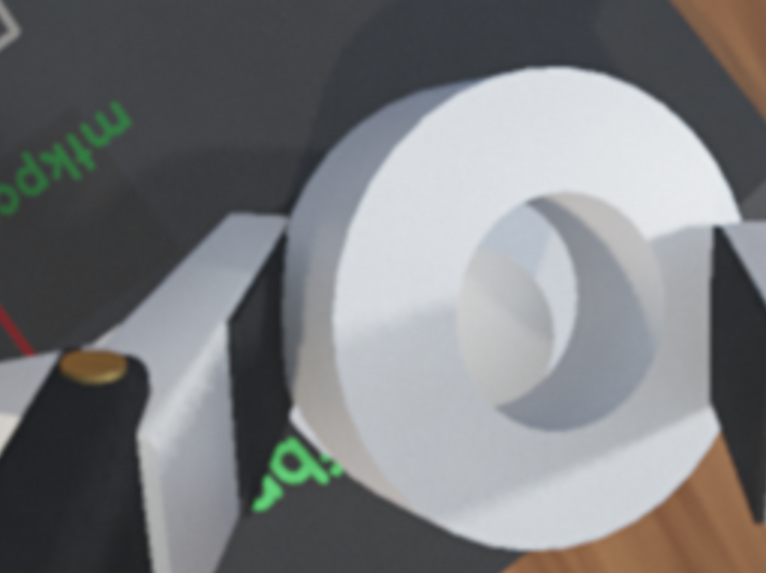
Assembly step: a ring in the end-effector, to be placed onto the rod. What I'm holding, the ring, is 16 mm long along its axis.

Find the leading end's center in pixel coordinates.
(483, 301)
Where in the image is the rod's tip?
(463, 337)
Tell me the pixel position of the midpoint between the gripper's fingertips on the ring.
(504, 308)
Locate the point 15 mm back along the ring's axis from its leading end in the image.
(559, 311)
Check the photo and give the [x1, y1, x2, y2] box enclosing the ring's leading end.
[273, 84, 659, 511]
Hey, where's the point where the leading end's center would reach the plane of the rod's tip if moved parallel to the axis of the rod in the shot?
(465, 294)
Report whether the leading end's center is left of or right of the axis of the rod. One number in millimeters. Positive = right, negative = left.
0
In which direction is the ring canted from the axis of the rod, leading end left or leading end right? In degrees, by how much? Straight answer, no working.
left, 19 deg
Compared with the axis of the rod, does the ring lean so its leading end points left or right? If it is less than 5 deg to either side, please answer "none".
left
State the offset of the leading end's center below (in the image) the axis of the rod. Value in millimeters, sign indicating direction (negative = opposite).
-5
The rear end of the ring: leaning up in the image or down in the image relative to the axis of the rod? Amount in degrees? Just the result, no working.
0 deg
